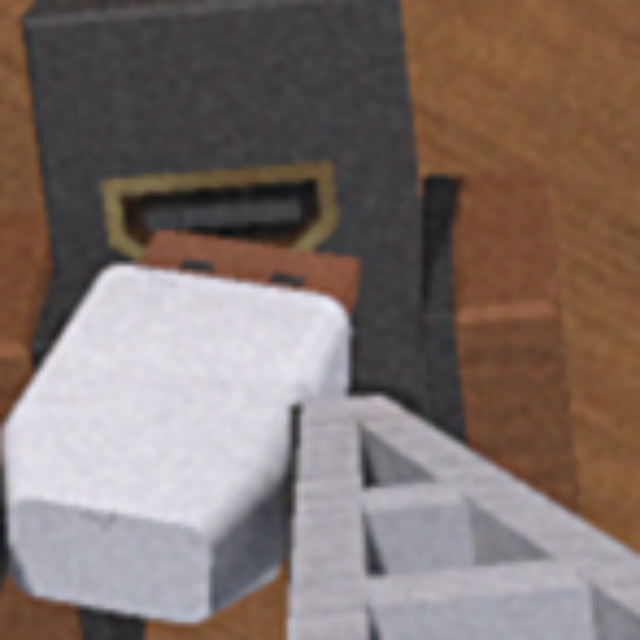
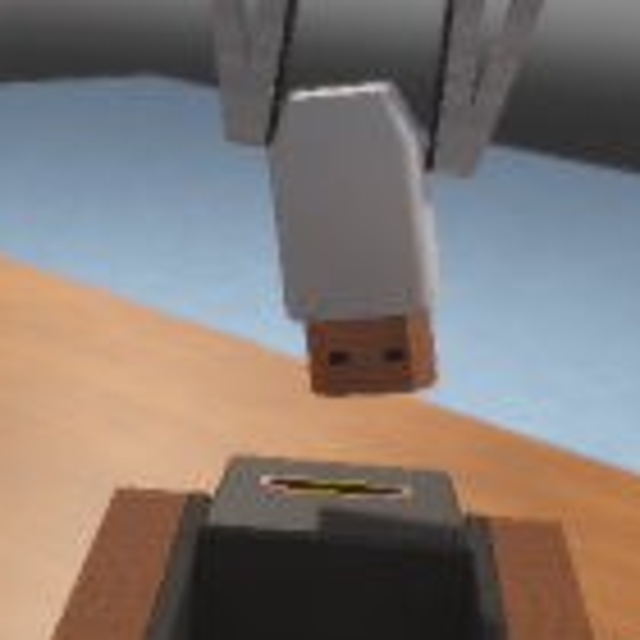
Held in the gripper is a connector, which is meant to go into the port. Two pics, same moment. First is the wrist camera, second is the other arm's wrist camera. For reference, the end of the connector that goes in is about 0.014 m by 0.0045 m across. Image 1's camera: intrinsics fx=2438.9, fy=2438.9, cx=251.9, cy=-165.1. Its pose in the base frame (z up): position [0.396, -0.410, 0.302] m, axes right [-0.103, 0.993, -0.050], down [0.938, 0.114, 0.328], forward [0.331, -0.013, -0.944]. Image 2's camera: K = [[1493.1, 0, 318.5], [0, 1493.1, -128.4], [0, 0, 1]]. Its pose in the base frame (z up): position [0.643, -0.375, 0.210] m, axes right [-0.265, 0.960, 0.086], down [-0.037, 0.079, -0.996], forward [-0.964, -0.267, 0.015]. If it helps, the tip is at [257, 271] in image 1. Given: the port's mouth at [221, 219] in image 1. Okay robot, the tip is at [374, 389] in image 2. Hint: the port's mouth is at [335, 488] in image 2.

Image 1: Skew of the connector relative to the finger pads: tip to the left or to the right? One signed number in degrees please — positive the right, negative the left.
15

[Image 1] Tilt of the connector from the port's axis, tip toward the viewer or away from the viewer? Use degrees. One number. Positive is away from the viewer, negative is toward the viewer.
-12

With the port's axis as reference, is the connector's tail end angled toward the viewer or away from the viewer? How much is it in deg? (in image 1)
Away, 12°

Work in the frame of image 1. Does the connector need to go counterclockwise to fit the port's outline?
Yes

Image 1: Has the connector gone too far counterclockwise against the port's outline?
No
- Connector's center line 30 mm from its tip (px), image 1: [125, 526]
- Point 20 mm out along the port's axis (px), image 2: [347, 300]
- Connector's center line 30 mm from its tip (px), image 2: [342, 119]
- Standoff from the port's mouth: 10.7 mm
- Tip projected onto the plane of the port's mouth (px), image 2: [368, 491]
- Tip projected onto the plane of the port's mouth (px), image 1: [271, 223]

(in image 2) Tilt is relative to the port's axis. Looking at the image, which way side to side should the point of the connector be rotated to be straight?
Left
